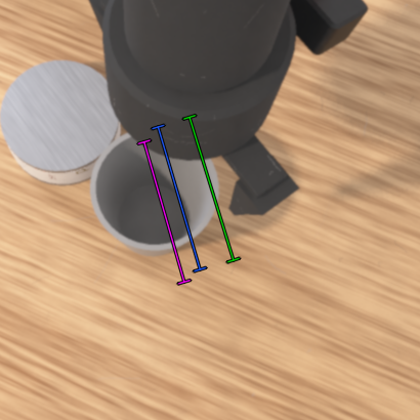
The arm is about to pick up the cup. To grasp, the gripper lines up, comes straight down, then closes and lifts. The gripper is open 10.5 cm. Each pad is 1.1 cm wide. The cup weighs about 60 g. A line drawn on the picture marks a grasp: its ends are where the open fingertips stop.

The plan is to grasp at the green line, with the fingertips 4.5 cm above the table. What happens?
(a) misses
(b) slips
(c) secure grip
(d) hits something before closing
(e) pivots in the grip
b
